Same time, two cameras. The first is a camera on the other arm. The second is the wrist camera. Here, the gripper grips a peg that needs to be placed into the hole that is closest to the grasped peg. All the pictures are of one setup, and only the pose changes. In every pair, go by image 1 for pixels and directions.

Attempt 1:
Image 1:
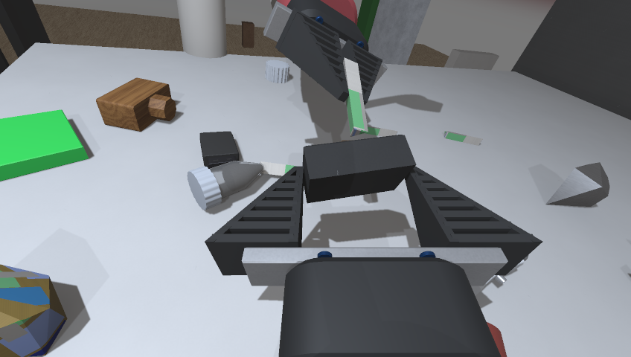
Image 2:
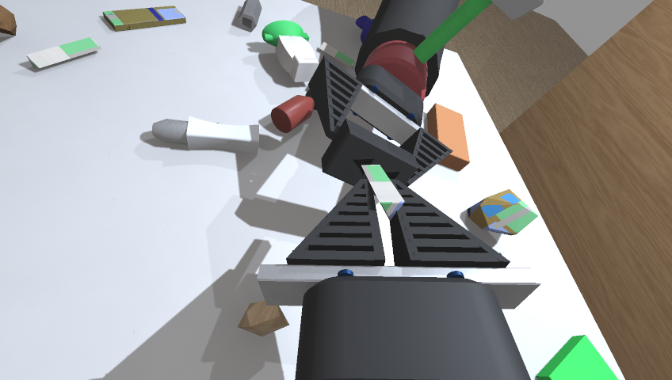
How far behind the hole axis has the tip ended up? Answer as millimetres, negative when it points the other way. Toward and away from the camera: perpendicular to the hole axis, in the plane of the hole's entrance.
-3.0

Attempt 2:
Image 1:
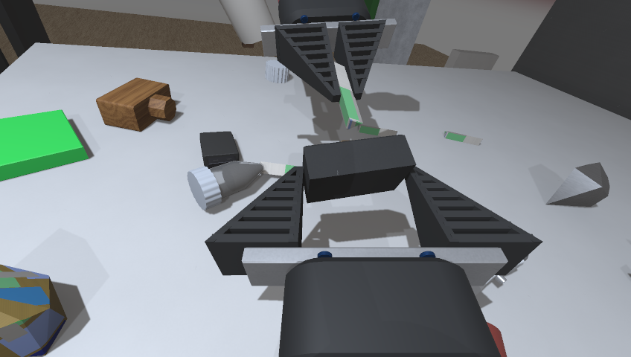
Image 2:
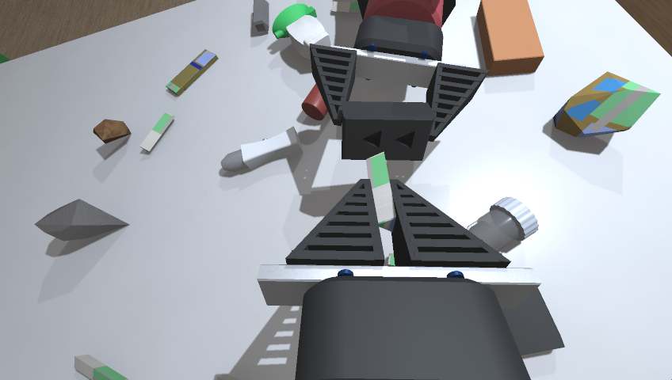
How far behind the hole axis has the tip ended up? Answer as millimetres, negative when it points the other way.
0.0

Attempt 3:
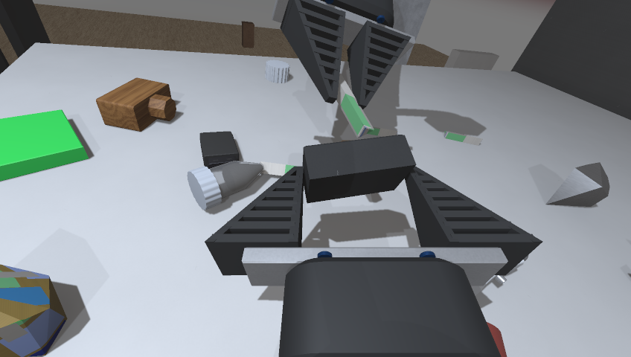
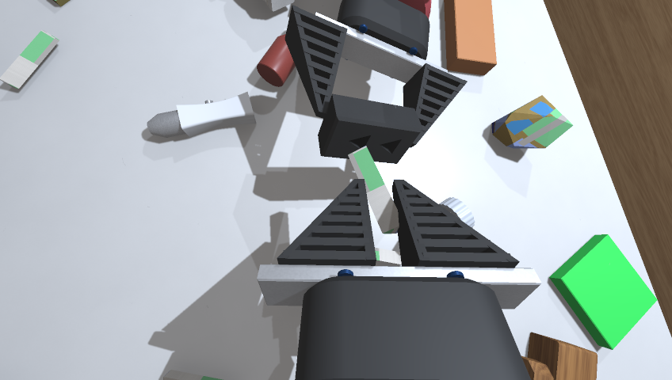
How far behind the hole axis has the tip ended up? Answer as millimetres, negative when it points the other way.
-1.0

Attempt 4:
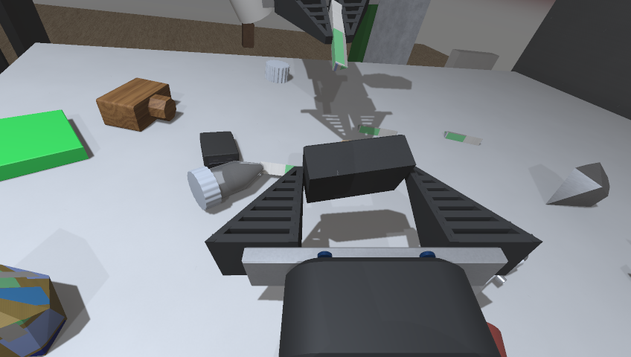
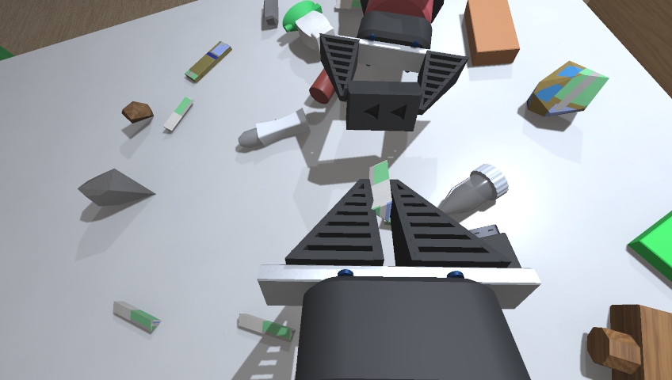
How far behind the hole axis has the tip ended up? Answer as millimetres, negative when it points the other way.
+0.5
